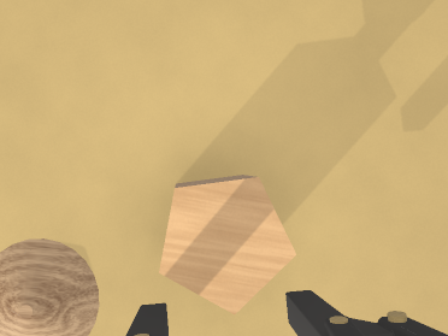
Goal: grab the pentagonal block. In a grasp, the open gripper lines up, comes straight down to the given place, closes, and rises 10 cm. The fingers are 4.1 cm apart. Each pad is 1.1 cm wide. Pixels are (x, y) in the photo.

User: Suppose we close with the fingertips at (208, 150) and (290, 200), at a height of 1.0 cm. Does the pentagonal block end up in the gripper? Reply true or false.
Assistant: false
